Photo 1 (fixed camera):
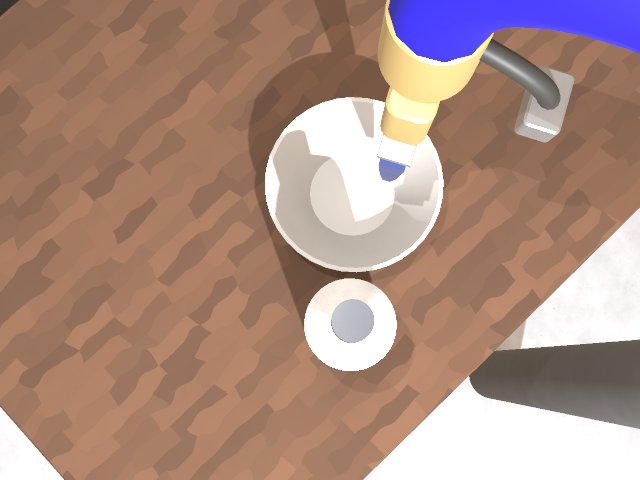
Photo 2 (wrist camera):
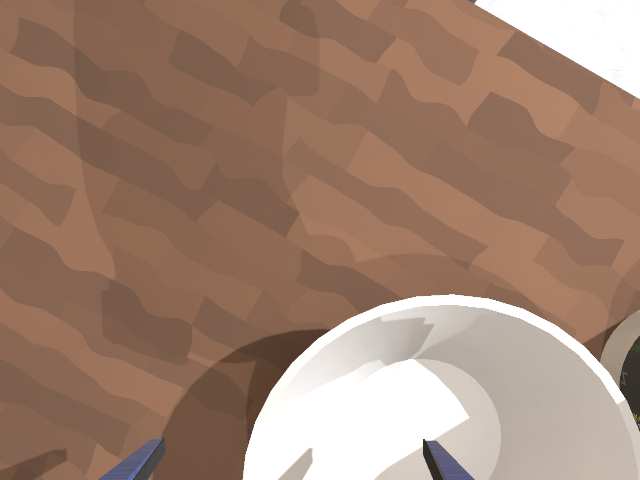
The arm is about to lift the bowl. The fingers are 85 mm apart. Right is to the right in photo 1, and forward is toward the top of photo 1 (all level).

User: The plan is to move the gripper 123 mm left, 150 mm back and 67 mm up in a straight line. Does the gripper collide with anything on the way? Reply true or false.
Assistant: false
